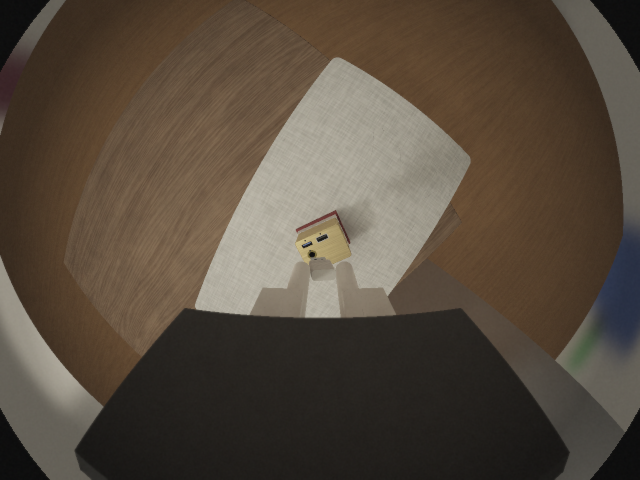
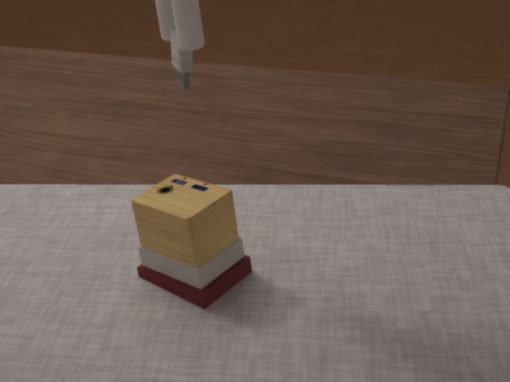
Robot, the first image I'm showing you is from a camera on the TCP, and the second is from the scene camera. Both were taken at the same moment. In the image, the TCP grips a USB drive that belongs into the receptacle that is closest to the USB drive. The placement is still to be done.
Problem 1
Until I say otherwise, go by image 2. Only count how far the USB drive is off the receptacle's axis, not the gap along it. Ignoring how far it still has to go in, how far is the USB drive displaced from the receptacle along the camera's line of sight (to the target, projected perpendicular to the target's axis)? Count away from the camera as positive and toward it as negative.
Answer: +3.6 mm

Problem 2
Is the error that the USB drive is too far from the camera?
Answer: Yes

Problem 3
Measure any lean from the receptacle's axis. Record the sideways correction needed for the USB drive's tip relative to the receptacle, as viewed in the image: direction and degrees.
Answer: Right, 6°

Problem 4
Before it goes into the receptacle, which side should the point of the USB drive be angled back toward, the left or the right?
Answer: It should be angled back toward the right.

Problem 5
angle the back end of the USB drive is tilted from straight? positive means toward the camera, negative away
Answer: +7°

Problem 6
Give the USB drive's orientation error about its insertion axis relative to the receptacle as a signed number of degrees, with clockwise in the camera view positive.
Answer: 25°

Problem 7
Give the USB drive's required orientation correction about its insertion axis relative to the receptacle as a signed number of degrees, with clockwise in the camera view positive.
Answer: -25°

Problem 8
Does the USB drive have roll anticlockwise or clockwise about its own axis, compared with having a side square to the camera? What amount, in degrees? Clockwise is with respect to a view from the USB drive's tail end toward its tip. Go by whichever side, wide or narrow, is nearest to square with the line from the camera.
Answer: Anticlockwise, 20°

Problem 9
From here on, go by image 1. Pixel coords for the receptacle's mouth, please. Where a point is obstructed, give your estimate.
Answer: (322, 238)

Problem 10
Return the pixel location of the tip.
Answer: (317, 259)

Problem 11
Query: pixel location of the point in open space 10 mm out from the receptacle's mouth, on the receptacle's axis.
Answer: (322, 240)

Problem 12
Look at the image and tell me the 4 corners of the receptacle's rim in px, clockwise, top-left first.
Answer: (316, 238), (326, 233), (328, 237), (318, 242)

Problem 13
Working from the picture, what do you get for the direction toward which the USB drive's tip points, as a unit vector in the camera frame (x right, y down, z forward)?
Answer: [-0.13, -0.22, 0.97]

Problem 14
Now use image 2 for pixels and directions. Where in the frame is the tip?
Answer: (183, 86)

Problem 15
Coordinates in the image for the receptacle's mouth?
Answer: (199, 187)

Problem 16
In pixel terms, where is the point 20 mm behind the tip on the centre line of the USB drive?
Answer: (181, 55)

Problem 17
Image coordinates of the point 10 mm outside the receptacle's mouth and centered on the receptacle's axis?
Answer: (197, 174)

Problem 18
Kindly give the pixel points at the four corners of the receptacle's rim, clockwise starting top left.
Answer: (189, 187), (195, 184), (209, 188), (204, 191)

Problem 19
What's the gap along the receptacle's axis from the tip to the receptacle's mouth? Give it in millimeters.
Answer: 68.7 mm

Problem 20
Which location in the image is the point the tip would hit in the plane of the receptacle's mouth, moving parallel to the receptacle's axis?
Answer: (199, 185)

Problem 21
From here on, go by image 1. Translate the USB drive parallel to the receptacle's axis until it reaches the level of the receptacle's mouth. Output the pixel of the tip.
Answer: (319, 236)
